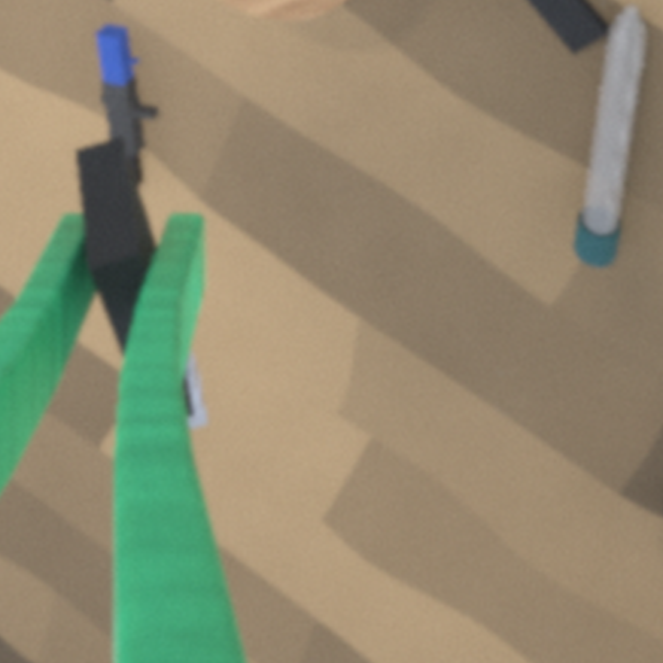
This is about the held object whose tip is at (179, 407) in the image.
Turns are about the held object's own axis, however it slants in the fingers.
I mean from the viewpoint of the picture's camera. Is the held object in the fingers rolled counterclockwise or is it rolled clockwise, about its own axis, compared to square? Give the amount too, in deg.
16.4 degrees counterclockwise
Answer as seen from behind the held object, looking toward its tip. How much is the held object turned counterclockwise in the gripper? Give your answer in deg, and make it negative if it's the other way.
16.4
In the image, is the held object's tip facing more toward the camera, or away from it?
away
